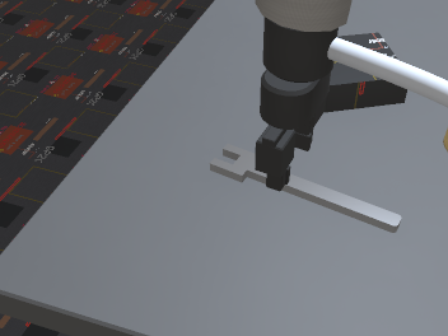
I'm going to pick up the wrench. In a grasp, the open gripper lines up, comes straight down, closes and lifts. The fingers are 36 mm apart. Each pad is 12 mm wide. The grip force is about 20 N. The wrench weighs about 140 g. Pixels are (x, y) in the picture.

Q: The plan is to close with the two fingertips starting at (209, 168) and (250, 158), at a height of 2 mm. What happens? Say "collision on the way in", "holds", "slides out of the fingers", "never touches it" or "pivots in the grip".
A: collision on the way in
